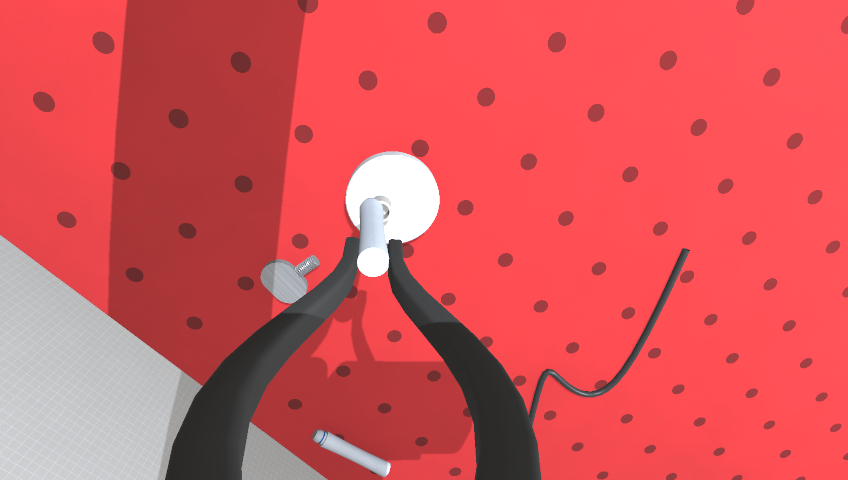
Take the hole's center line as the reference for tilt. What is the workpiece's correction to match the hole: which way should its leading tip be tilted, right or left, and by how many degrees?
Right, 2 degrees

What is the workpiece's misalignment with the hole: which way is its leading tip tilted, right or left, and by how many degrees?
Left, 2 degrees

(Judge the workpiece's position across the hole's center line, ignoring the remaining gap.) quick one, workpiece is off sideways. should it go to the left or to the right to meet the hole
to the right

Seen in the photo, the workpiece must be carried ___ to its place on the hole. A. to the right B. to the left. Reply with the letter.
A

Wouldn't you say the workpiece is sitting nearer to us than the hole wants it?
Yes

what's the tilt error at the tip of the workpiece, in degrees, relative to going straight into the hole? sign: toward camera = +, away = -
-2°

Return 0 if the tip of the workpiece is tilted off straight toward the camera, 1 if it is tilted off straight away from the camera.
1
